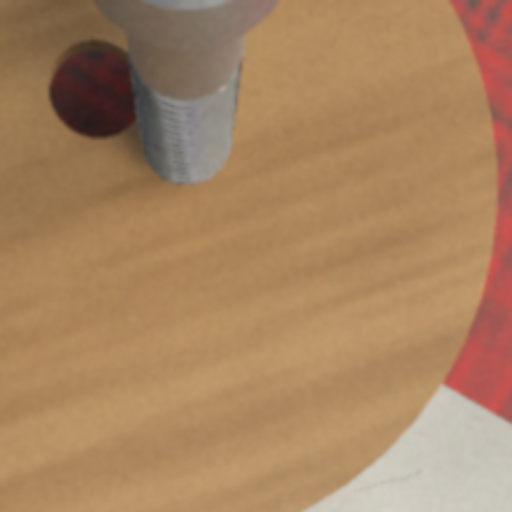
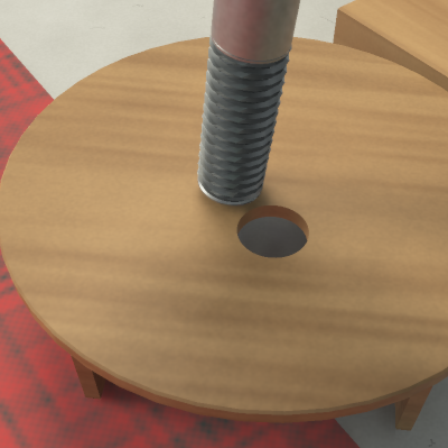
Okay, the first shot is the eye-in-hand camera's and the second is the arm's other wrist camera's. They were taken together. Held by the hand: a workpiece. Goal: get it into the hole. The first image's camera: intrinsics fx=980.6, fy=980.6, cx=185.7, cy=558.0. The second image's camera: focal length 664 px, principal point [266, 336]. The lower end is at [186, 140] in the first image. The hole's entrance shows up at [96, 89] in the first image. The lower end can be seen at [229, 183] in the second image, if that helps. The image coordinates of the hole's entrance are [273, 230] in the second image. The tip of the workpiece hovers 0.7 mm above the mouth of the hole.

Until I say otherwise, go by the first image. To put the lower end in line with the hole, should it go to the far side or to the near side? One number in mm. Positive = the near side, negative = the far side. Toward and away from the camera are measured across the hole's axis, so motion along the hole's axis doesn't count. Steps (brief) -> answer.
The first image: lower end at [186, 140], hole at [96, 89]
The second image: lower end at [229, 183], hole at [273, 230]
Let g be the gap along the axis, d the offset away from the first image's camera, and s the offset to the right in the first image
s ≈ 12.2 mm
In the first image it looks -5.0 mm out along the axis: 0.39 g + 0.92 d - 0.1 s = -5.0
In the second image it looks 7.6 mm out along the axis: 0.7 g - 0.62 d + 0.36 s = 7.6
Solving: g = 0.7 mm, d = -4.4 mm
So: -4.4

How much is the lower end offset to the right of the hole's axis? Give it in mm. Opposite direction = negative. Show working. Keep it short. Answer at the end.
Lower end at [186, 140], hole at [96, 89]
Gap along the axis ≈ 0.7 mm
Pushed straight in, it lands at [185, 142]
Its miss has a component of 95.7 px right
Scale that way ≈ 7.87 px/mm
Offset = 95.7 / 7.87 = 12.2 mm
So: 12.2

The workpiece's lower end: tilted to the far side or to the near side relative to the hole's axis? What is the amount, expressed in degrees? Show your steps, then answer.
If it were straight, the workpiece would be seen about 21° from end-on
It's seen about 19° from end-on
Its top leans 21 - 19 = 2° to the near side, so its lower end points to the far side
So: far side, 2°

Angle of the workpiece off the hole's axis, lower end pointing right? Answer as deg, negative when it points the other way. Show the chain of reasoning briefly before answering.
Lower end at [186, 140]
30 mm back along its center line: [186, 31]
If it were straight, that would be at [218, 24]
The difference has a component of 30.8 px left
At about 10.28 px/mm, that's 30.8 / 10.28 = 3.0 mm
Its top leans asin(3.0 / 30) = 6° that way, so its lower end points right
So: 6

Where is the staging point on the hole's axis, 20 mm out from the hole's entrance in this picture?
[99, 9]

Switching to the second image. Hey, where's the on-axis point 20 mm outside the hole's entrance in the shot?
[280, 133]

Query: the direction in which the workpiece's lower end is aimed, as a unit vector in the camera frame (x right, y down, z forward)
[-0.15, 0.55, 0.82]

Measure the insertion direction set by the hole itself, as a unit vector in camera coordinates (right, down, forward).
[-0.05, 0.57, 0.82]

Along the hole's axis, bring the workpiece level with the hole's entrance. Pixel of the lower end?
[229, 186]
